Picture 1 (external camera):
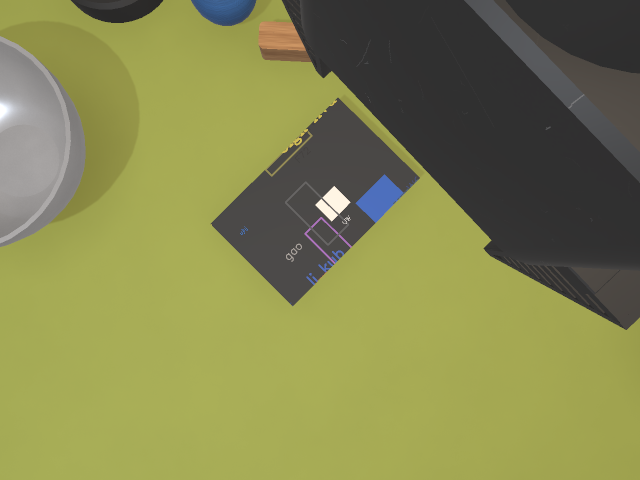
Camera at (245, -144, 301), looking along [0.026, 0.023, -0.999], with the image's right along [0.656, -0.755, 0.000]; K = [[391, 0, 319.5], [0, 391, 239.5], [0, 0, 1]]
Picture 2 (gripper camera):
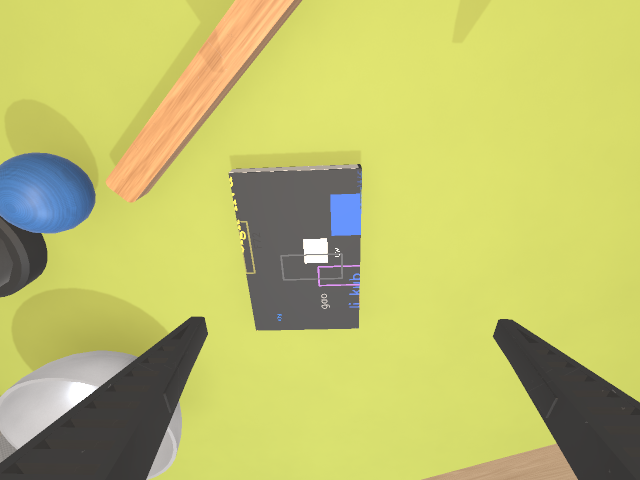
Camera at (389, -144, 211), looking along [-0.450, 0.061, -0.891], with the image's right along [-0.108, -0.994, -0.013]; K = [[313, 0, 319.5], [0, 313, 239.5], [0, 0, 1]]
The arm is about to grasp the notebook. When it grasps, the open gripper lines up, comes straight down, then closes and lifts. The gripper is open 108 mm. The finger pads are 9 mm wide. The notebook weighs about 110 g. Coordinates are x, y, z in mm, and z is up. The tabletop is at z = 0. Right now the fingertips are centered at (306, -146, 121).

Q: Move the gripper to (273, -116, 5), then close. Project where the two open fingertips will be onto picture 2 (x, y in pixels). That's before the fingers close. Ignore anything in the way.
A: (231, 255) and (373, 256)

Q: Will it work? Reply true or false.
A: true

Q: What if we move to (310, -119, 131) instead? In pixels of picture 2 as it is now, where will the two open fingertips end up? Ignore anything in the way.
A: (120, 343) and (432, 346)

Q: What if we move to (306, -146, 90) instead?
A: (228, 278) and (462, 280)

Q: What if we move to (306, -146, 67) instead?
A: (241, 253) and (445, 255)

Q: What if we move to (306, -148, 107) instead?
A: (223, 301) and (484, 303)
